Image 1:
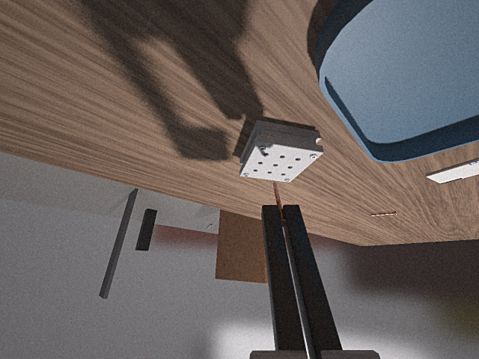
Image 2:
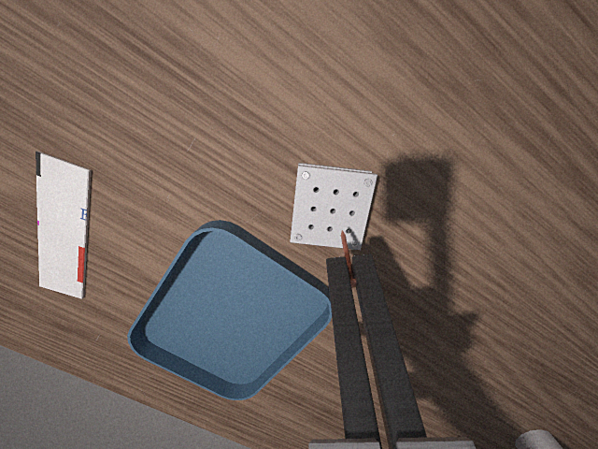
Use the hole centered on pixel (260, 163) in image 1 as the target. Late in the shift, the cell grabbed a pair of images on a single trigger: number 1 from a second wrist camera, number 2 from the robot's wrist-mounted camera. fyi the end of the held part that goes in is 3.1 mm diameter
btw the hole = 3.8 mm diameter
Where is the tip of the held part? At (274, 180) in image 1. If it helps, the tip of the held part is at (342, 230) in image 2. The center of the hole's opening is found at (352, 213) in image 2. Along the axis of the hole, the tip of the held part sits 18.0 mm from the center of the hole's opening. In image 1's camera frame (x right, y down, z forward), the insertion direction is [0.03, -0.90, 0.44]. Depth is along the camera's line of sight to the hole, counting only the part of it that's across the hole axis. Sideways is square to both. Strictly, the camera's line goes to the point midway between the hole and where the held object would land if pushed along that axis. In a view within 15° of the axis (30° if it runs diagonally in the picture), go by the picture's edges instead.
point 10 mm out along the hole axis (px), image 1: (260, 173)
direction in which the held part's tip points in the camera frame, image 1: [0.00, -0.68, 0.74]
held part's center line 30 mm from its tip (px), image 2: (349, 268)
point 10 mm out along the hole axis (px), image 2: (355, 218)
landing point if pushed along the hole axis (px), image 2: (338, 220)
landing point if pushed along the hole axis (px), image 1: (273, 161)
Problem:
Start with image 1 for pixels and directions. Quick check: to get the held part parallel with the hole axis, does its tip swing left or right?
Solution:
right
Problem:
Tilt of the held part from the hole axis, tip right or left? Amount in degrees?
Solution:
left, 4.6°
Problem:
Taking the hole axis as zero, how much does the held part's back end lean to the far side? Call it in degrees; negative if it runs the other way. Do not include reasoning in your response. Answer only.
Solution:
-21.2
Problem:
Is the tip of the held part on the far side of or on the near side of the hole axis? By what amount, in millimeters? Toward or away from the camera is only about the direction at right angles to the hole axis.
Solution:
near side, 3 mm
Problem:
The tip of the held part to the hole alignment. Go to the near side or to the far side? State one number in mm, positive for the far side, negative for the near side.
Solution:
3
